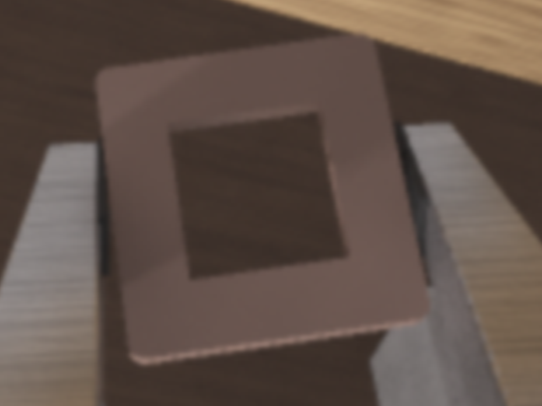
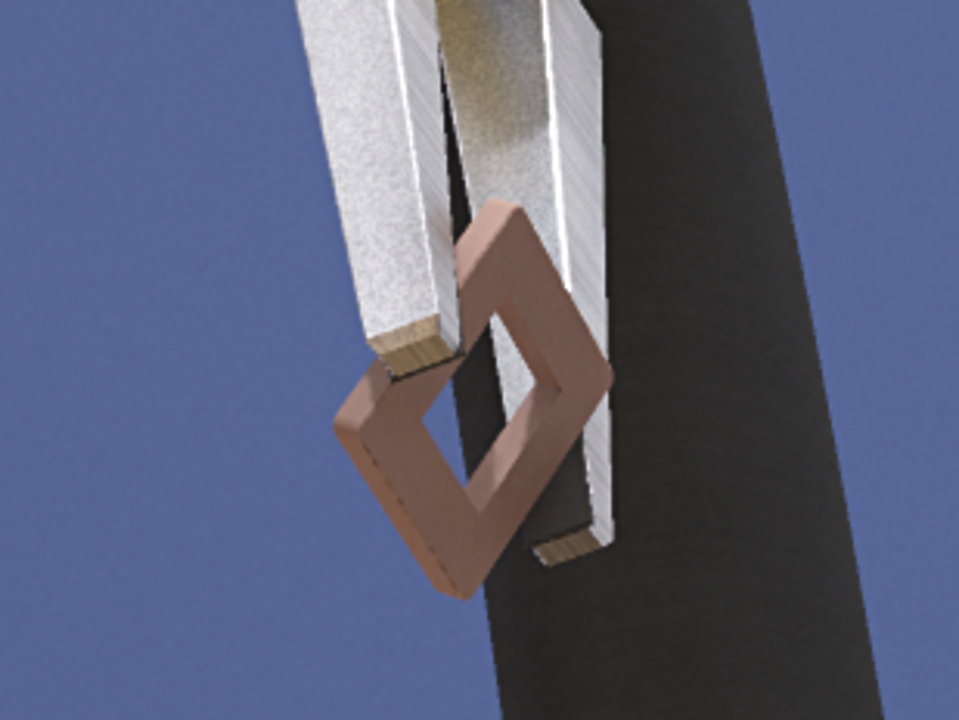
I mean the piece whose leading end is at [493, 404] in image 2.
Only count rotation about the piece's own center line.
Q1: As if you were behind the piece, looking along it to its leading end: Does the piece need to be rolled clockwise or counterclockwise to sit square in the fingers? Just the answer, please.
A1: Clockwise
